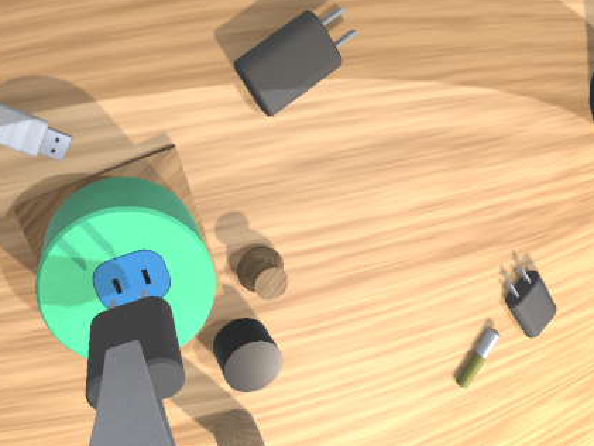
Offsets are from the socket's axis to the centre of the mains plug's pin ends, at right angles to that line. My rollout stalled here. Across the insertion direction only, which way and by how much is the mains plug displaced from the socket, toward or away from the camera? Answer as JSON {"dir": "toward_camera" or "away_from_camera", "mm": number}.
{"dir": "away_from_camera", "mm": 2}

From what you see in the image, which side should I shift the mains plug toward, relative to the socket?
The right

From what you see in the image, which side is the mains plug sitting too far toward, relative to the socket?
The left

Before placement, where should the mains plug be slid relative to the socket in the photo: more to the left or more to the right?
It should be slid more to the right.

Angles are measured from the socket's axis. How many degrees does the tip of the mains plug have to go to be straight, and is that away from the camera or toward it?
3°, toward the camera

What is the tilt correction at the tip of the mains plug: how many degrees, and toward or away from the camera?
3° toward the camera

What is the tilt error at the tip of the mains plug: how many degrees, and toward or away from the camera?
3° away from the camera
